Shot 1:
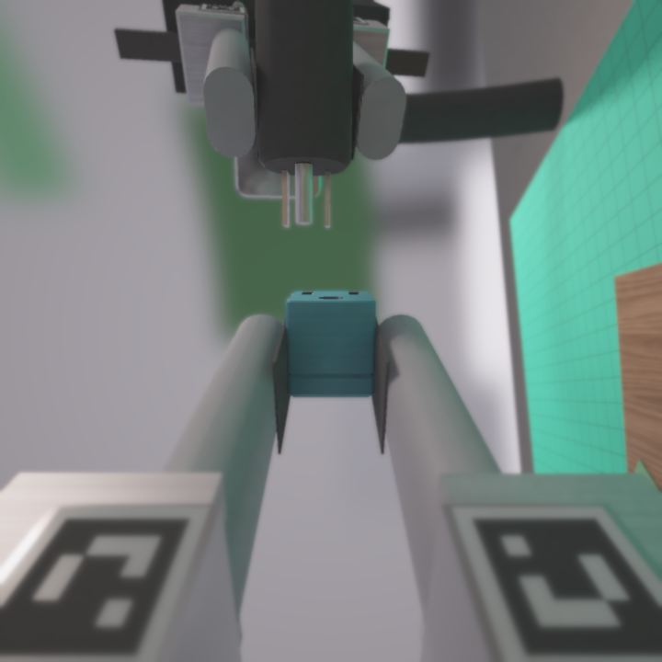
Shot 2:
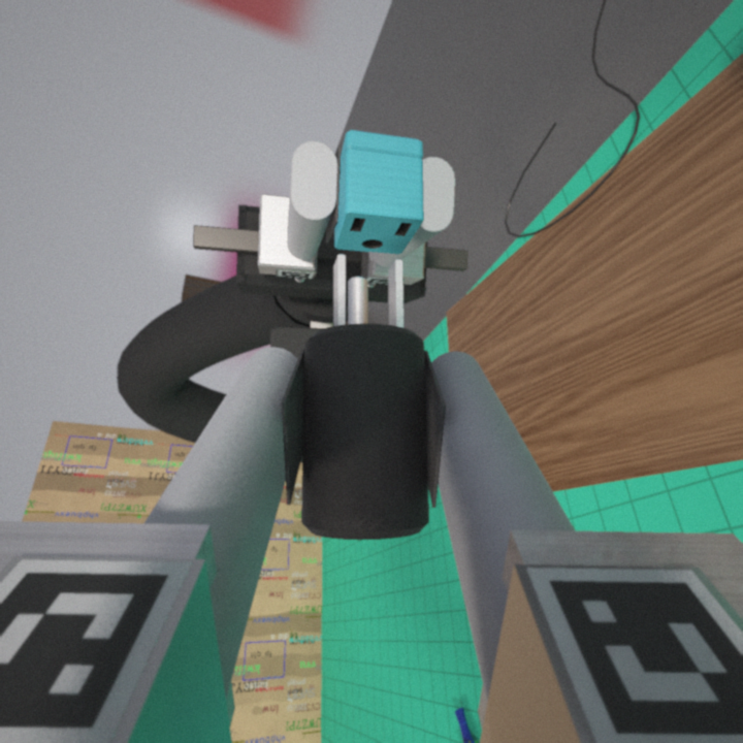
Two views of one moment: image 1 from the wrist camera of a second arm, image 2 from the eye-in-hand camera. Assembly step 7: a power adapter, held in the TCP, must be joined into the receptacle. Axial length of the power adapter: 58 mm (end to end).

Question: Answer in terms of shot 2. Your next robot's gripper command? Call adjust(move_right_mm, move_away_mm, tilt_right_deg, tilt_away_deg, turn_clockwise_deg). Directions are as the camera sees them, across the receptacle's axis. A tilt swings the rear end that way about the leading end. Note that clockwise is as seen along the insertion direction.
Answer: adjust(3.5, 20.5, -1, 1, -1)
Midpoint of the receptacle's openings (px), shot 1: (331,295)
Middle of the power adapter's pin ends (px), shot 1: (305,226)
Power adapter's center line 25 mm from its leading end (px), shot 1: (305,136)
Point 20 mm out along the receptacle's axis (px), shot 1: (331,215)
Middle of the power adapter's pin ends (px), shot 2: (362,270)
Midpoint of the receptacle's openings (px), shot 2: (376,235)
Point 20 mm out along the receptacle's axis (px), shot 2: (376,303)
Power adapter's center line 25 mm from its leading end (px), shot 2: (363,376)
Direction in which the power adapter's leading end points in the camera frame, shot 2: [-0.01, -0.99, 0.17]
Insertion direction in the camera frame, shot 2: [0.00, -0.99, 0.16]
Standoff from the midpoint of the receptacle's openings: 1.85 cm
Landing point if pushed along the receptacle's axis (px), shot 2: (363,197)
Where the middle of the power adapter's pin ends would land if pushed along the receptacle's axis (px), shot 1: (306,288)
